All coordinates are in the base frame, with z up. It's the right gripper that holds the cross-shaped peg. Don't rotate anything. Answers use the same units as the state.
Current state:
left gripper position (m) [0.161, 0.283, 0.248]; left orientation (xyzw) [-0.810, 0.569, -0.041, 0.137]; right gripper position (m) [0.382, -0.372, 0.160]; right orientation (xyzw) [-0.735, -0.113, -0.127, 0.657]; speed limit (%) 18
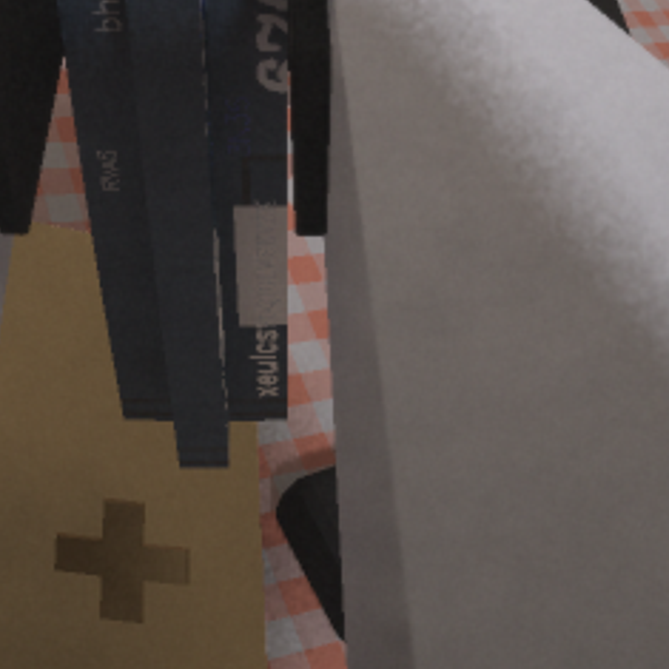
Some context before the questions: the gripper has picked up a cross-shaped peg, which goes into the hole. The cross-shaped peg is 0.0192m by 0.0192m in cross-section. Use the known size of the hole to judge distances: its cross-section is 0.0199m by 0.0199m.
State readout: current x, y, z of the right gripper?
[0.382, -0.372, 0.160]
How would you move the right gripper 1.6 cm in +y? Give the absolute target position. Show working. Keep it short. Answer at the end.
Now at [0.382, -0.372, 0.160]
Move by [0.000, 0.016, 0.000]
x: 0.382 + 0.000 = 0.382
y: -0.372 + 0.016 = -0.356
z: 0.160 + 0.000 = 0.160
Answer: [0.382, -0.356, 0.160]
